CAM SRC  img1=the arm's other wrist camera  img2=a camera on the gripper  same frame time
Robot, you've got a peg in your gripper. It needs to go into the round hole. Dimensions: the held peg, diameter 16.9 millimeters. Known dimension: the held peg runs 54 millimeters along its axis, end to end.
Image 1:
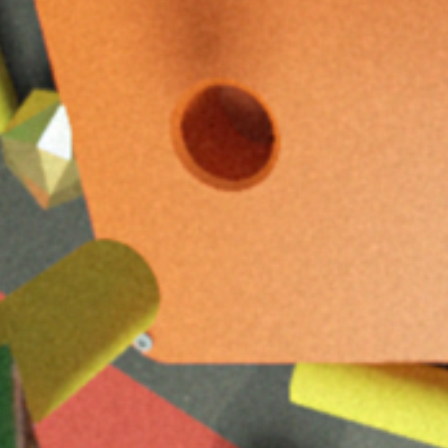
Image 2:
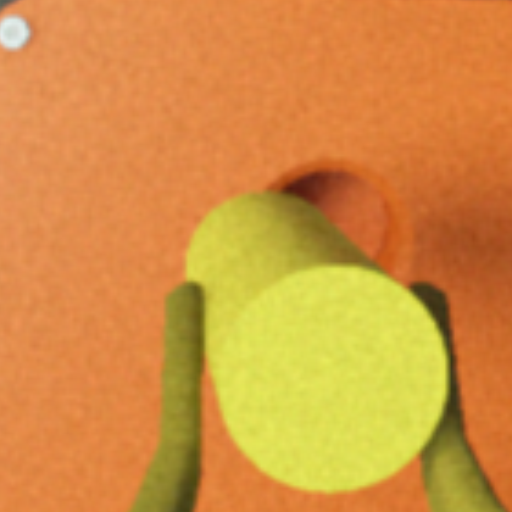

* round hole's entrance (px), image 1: (224, 135)
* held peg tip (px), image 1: (112, 288)
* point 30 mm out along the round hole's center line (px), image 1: (159, 193)
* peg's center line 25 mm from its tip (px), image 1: (29, 352)
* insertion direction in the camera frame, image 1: [0.51, -0.35, 0.79]
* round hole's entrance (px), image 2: (330, 241)
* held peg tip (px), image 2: (265, 270)
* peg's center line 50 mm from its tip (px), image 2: (327, 369)
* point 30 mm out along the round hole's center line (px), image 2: (346, 278)
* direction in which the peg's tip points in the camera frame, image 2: [-0.09, -0.21, 0.97]
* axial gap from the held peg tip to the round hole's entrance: 46.0 mm
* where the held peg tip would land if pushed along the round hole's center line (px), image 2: (258, 216)
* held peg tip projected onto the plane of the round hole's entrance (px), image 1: (219, 185)
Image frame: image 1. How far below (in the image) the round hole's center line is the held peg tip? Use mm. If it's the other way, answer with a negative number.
10.2
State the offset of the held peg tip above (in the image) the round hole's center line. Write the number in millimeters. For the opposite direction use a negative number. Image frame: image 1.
-10.2
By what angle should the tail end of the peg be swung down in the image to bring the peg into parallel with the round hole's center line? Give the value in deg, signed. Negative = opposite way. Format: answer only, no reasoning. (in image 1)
4
